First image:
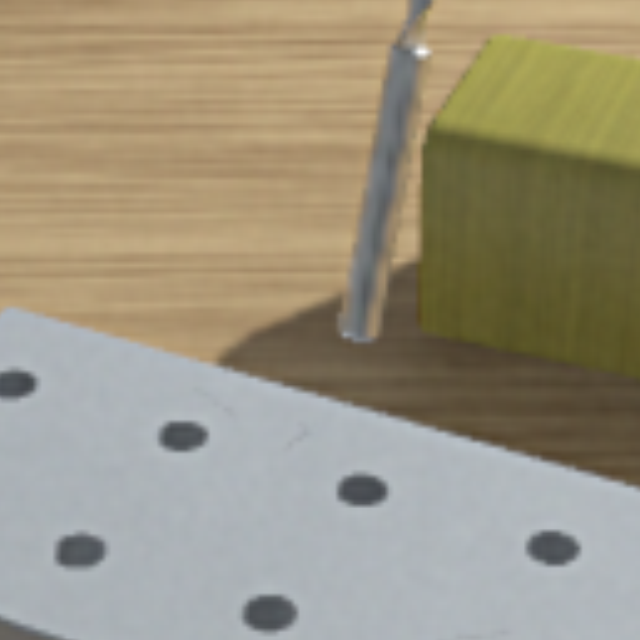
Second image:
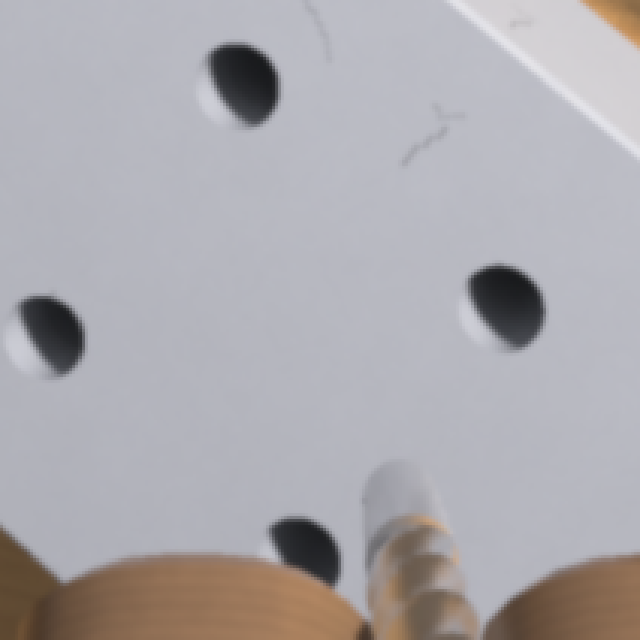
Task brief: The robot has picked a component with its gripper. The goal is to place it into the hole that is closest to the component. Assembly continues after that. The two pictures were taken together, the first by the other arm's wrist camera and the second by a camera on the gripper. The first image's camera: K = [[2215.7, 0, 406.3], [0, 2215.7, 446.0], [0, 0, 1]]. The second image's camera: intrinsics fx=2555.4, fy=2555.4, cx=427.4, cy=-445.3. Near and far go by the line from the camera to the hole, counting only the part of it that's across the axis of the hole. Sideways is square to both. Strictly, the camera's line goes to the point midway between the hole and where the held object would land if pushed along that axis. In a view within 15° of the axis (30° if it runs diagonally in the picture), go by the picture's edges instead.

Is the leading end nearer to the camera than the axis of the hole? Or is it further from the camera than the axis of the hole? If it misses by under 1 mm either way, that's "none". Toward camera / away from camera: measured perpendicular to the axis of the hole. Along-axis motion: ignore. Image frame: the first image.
Nearer

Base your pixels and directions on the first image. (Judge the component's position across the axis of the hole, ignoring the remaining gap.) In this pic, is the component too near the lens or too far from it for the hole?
Too near

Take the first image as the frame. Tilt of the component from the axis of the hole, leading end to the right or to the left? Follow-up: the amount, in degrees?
Left, 9°

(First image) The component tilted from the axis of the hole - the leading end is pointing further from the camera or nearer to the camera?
Nearer

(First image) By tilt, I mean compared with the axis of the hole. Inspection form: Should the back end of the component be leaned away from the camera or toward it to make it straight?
The back end should be leaned 20° toward the camera.

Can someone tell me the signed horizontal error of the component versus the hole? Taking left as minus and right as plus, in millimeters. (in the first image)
-0.7 mm

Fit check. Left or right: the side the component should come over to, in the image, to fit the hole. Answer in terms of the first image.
Right
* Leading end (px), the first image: [357, 335]
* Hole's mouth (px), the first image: [362, 490]
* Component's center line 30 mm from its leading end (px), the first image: [414, 28]
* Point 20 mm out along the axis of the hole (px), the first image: [364, 332]
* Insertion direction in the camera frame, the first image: [-0.02, 0.79, 0.61]
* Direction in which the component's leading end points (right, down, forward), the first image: [-0.18, 0.94, 0.30]
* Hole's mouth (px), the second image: [501, 308]
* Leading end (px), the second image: [400, 498]
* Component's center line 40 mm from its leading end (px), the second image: [419, 603]
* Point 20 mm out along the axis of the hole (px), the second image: [434, 427]
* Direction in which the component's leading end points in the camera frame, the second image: [-0.03, 0.26, 0.97]
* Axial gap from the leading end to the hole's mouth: 22.0 mm
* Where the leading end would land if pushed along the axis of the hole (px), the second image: [478, 358]
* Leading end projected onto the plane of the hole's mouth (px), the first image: [355, 511]

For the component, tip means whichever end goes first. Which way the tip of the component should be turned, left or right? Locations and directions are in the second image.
It should be turned to the right.

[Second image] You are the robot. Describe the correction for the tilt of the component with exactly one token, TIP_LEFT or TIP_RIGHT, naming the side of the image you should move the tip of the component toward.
TIP_RIGHT
